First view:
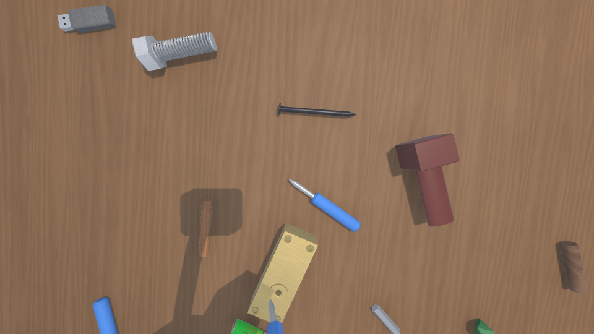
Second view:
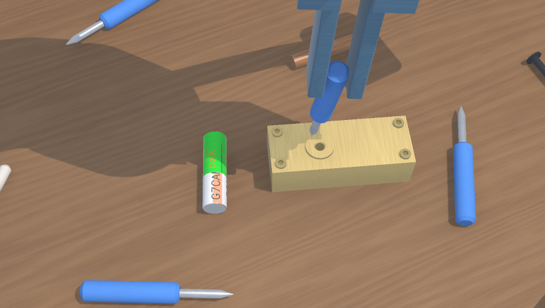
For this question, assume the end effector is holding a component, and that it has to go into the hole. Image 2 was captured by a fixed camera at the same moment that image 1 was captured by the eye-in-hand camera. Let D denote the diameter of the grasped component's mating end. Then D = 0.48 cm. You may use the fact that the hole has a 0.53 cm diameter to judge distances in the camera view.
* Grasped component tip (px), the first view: (270, 299)
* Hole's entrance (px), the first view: (278, 293)
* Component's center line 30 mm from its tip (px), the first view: (274, 327)
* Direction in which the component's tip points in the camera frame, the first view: [-0.22, -0.07, 0.97]
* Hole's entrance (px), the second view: (319, 145)
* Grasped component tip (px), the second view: (311, 134)
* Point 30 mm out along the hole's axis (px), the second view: (323, 117)
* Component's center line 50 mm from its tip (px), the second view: (326, 99)
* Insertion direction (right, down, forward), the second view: [-0.01, 0.52, 0.85]
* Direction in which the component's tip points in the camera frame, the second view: [-0.10, 0.35, 0.93]
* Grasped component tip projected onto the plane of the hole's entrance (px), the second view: (311, 139)
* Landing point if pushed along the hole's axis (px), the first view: (271, 295)

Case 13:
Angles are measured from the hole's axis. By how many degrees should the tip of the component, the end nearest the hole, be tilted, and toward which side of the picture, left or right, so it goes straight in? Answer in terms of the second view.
7° to the right

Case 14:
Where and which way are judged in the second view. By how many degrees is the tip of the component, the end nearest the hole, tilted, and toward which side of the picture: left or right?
7° to the left

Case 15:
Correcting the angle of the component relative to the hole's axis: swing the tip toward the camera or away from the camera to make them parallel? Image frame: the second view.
Toward

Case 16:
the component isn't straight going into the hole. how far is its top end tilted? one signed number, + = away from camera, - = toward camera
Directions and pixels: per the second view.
-10°

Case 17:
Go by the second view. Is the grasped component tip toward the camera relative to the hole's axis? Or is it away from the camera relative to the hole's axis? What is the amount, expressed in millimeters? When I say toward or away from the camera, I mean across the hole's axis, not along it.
Away, 4 mm

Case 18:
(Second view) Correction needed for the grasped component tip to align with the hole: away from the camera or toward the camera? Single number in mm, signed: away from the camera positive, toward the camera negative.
-4
